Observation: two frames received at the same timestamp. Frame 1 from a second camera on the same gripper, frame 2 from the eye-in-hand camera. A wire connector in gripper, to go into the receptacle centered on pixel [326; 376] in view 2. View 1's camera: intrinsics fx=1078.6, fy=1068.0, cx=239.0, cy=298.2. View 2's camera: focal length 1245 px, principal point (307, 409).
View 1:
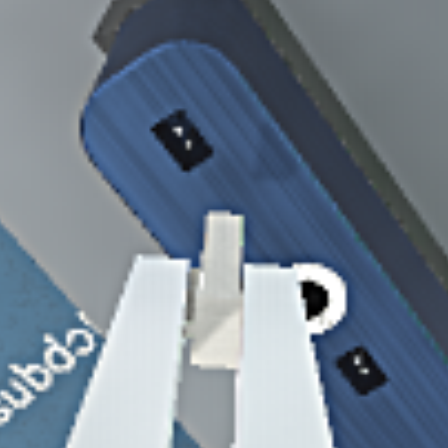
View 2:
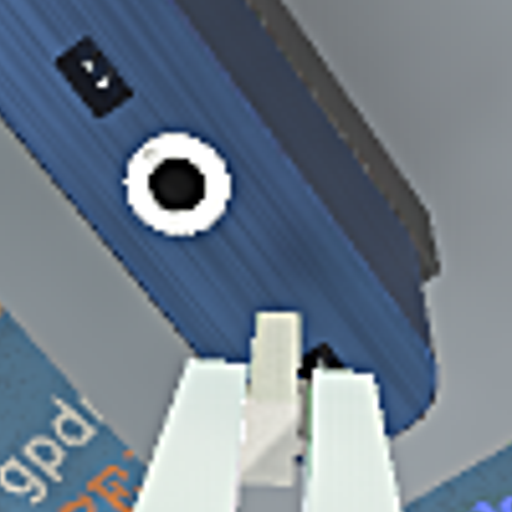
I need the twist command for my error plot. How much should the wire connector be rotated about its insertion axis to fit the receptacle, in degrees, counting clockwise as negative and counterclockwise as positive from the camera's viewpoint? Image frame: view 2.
40.1°
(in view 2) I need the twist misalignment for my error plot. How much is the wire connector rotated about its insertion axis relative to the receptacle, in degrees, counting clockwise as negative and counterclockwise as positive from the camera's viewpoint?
-40.1°
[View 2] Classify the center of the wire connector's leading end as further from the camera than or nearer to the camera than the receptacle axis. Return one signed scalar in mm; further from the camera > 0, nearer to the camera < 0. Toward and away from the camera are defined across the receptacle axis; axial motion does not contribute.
-9.9
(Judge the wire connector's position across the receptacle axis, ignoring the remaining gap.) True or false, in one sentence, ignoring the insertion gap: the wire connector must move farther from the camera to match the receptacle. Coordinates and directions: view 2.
True, it must move farther from the camera.
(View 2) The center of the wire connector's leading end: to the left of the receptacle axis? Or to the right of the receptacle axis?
left
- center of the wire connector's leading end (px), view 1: (223, 239)
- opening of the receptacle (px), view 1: (183, 141)
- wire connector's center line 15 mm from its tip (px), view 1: (219, 291)
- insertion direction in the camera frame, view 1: [0.01, -0.47, 0.88]
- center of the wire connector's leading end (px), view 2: (276, 342)
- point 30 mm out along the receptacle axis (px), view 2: (326, 499)
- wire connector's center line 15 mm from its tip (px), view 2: (272, 399)
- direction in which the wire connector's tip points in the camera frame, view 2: [0.01, -0.45, 0.89]
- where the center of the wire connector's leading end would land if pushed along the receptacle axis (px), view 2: (279, 304)
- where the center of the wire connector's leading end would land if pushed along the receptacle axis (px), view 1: (225, 206)
